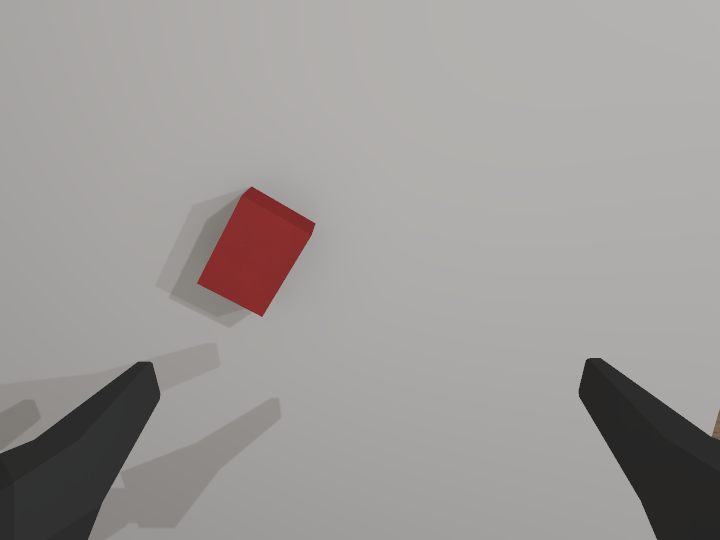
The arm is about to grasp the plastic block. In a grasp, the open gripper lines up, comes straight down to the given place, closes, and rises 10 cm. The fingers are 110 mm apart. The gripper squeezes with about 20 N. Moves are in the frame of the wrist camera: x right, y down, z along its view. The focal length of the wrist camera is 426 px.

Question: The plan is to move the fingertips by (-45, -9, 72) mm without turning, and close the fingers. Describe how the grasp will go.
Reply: It slips out as the fingers close.

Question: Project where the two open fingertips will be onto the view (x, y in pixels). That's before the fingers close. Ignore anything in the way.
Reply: (130, 315) and (387, 313)

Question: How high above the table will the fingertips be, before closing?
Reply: 6 mm

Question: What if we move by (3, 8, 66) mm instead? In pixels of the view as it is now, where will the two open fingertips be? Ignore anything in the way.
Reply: (239, 358) and (506, 356)

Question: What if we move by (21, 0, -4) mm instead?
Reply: (231, 382) and (672, 379)

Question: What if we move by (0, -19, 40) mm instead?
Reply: (210, 296) and (522, 293)

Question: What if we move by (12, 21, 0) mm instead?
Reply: (202, 460) and (628, 458)
